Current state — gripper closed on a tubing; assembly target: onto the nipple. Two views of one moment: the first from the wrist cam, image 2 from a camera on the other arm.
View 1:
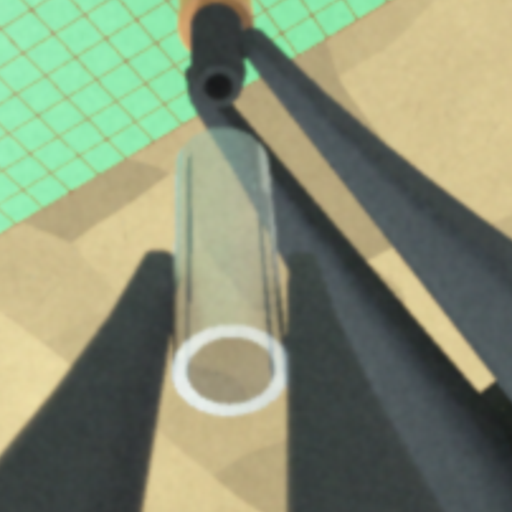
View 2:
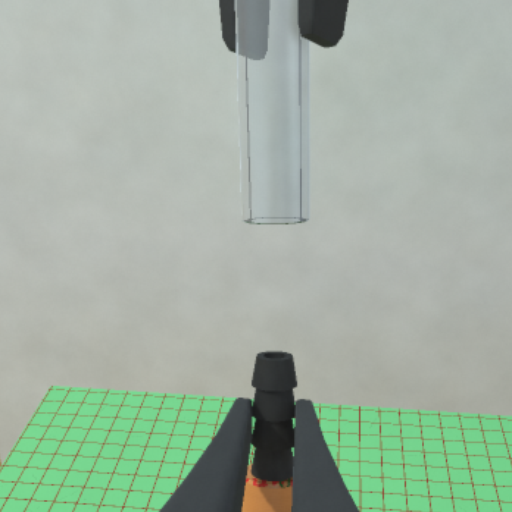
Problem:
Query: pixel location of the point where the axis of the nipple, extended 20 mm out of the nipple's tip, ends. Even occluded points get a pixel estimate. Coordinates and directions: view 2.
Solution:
[275, 259]

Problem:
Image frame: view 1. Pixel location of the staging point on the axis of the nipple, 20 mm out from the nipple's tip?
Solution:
[221, 141]

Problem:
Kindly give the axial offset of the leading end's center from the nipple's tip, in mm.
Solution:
27.7 mm

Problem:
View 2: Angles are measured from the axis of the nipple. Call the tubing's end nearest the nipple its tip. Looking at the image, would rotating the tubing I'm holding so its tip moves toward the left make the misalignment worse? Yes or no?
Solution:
No

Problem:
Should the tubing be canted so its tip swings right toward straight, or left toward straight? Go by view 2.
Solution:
Left

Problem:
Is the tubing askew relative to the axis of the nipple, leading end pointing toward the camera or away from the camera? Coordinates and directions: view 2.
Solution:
away

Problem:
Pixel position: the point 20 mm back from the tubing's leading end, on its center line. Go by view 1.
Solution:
[225, 244]

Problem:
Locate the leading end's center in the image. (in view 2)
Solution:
[275, 220]

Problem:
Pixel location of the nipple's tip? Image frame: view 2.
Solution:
[274, 355]

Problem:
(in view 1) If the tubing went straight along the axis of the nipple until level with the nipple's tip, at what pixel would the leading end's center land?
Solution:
[218, 87]

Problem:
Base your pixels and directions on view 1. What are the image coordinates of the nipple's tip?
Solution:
[218, 87]

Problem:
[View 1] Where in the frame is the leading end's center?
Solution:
[221, 166]

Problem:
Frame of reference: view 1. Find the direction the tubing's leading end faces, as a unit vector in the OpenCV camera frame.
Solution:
[-0.08, -0.52, 0.85]

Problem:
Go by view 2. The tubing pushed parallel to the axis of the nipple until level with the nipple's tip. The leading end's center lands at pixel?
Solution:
[274, 355]

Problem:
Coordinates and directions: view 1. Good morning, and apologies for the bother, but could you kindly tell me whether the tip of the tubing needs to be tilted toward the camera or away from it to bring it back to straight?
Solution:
Away

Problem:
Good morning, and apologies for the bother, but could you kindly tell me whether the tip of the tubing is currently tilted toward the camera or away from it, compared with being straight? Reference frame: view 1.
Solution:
Toward
